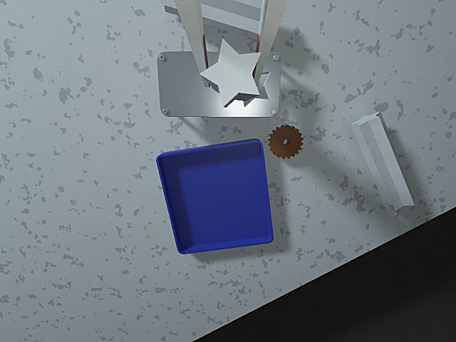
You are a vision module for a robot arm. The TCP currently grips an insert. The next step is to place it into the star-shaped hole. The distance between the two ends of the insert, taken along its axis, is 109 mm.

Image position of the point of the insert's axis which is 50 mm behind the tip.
(232,85)
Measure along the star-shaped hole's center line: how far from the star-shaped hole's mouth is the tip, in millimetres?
Can't tell exactly from nearly end-on: roughly 0 to 17 mm. A look from the side would help.
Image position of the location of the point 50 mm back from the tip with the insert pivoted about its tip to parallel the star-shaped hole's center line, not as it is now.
(232,85)
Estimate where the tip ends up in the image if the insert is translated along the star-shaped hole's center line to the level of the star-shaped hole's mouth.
(231,91)
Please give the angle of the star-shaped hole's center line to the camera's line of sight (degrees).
7°
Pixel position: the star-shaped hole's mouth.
(251,85)
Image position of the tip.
(231,90)
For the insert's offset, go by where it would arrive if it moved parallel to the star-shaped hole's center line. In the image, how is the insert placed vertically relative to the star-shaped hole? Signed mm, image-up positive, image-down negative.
-5.1 mm
